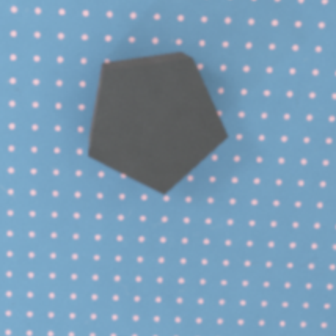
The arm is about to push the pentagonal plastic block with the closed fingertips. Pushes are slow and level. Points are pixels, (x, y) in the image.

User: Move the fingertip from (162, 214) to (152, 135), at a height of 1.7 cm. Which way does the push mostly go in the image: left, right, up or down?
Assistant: up

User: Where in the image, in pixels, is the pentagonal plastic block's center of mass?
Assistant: (151, 117)

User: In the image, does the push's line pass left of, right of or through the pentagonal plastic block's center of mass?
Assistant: Through it

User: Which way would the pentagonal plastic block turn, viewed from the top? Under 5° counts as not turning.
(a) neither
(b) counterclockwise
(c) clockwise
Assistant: a
